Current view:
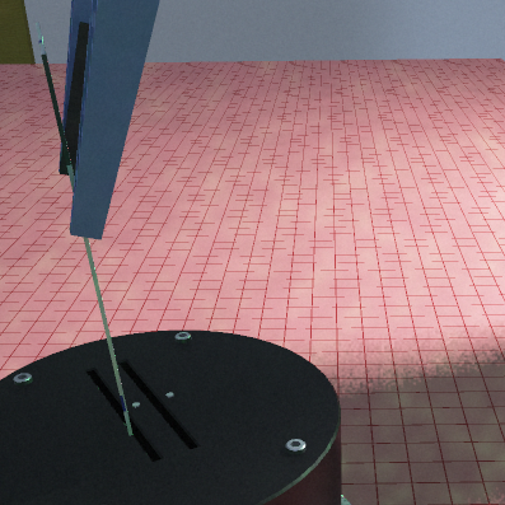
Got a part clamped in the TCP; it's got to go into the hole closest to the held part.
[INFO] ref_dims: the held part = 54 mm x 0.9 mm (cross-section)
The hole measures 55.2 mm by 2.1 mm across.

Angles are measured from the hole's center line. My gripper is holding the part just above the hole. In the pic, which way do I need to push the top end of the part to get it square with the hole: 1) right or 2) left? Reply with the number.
1
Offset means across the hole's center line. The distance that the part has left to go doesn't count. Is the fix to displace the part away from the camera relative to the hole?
Yes
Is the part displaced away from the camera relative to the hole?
No
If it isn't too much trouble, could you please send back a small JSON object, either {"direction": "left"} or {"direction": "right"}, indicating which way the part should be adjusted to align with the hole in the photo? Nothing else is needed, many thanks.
{"direction": "left"}
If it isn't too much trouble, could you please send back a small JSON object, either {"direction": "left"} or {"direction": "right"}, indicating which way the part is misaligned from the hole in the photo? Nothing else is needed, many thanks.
{"direction": "right"}
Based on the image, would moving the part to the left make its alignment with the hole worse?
No
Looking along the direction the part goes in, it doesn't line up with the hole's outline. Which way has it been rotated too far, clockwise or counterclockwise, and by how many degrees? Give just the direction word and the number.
clockwise 13
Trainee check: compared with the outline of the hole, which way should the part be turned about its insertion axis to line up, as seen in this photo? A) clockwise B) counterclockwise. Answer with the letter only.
B
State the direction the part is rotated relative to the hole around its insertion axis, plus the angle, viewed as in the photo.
clockwise, 13°
